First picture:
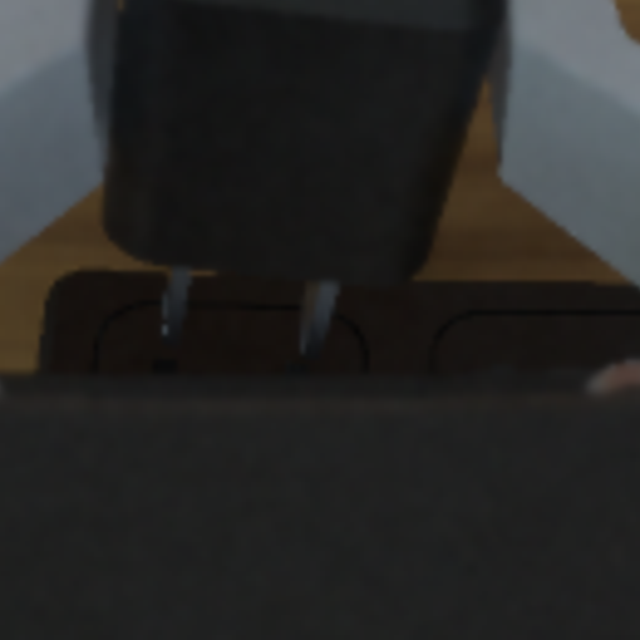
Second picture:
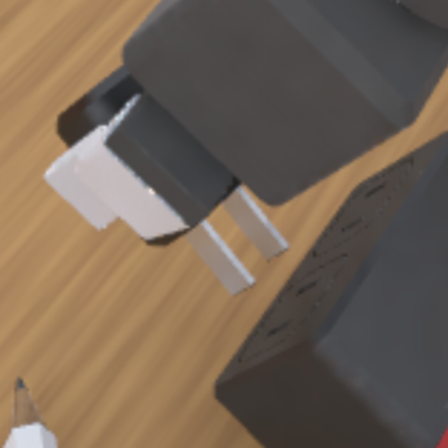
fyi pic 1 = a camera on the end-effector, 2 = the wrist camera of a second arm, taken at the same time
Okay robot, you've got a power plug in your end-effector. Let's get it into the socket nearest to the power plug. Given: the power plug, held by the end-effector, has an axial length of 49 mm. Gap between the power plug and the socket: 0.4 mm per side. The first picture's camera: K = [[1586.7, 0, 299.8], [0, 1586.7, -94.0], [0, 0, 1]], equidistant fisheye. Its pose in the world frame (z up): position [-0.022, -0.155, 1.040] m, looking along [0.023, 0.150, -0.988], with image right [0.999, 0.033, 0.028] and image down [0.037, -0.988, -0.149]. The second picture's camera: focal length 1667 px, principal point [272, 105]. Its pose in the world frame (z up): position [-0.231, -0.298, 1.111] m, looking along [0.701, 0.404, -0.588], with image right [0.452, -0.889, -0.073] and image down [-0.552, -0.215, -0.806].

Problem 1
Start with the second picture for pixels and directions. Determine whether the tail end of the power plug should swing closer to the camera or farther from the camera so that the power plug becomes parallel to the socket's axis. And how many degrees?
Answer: closer, 4 degrees
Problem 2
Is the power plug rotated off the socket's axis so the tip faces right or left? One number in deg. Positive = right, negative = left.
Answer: -5
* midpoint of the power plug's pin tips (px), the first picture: [241, 328]
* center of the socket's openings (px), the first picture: [229, 390]
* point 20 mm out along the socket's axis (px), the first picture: [232, 257]
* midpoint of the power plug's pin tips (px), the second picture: [262, 271]
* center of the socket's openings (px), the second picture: [293, 307]
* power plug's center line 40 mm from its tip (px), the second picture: [133, 112]
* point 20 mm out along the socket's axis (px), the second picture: [224, 234]
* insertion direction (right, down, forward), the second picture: [0.67, 0.73, 0.14]
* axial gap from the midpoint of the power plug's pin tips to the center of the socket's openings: 9.3 mm
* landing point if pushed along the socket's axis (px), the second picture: [294, 305]
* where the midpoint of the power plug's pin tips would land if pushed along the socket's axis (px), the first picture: [239, 386]
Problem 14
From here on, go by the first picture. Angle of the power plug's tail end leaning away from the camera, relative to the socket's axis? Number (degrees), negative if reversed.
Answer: 0
